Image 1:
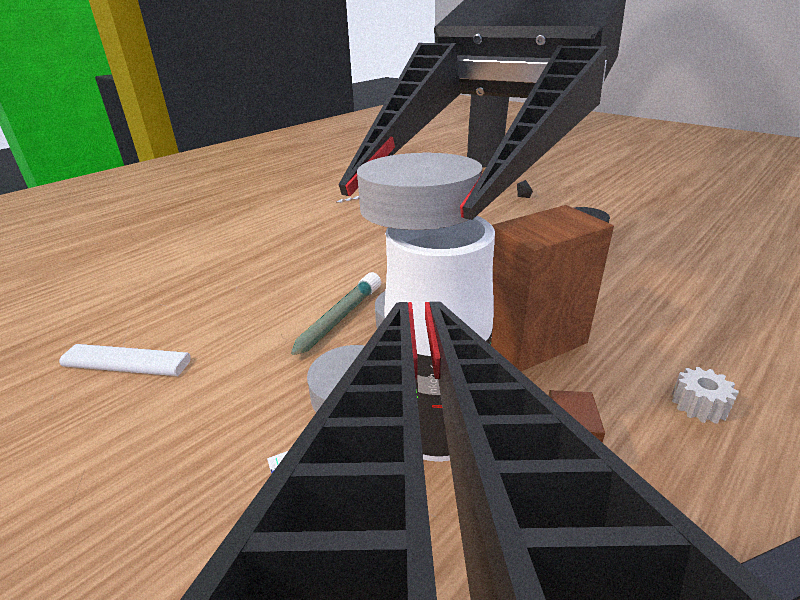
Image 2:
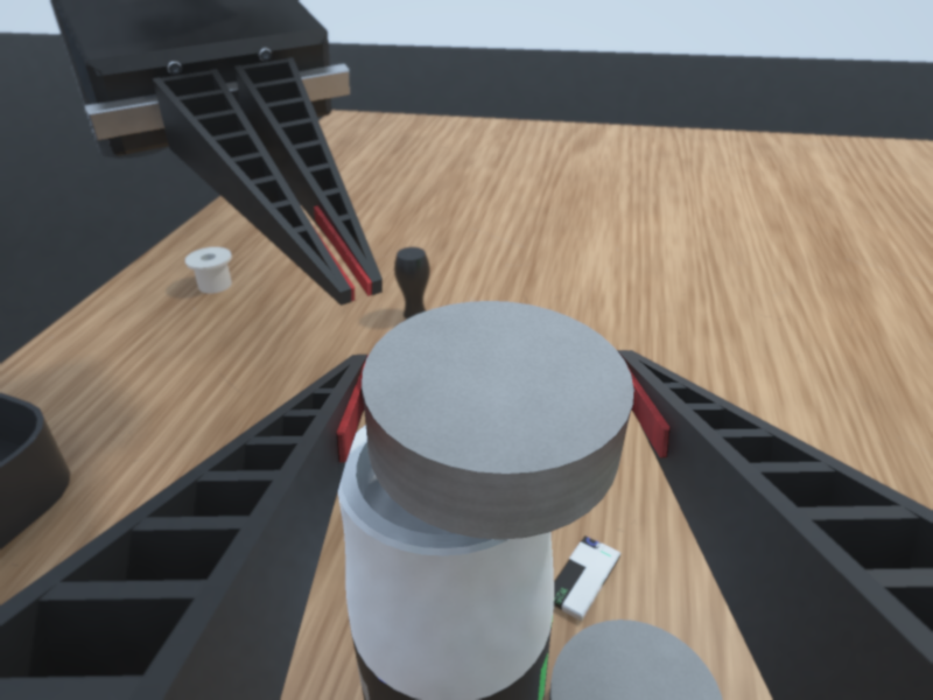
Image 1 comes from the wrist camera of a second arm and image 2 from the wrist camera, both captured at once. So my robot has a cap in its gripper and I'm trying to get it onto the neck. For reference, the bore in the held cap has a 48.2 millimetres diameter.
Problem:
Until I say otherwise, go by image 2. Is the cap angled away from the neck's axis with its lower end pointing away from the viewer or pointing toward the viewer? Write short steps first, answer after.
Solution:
If it were straight, the cap would be seen about 48° from end-on
It's seen about 46° from end-on
Its top leans 48 - 46 = 2° toward the viewer, so its lower end points away from the viewer
=> away

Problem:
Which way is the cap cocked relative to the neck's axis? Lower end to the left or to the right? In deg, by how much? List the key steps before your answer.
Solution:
Lower end at [493, 438]
10 mm back along its center line: [495, 401]
If it were straight, that would be at [493, 401]
The difference has a component of 1.6 px to the right
At about 4.97 px/mm, that's 1.6 / 4.97 = 0.3 mm
Its top leans asin(0.3 / 10) = 2° that way, so its lower end points to the left
=> 2 degrees left

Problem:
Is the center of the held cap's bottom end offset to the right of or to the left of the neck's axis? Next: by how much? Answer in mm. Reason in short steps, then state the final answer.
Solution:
Lower end at [493, 438], neck at [445, 463]
Gap along the axis ≈ 7.9 mm
Pushed straight on, it lands at [492, 465]
Its miss has a component of 47.1 px to the right
Scale that way ≈ 4.61 px/mm
Offset = 47.1 / 4.61 = 10.2 mm
=> 10.2 mm right
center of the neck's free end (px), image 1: [439, 229]
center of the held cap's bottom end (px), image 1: [420, 207]
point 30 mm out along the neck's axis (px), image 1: [441, 160]
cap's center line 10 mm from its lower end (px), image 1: [419, 185]
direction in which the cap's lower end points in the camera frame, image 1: [0.04, 0.87, 0.50]
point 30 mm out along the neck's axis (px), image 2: [441, 350]
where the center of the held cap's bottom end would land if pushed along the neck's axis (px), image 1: [420, 224]
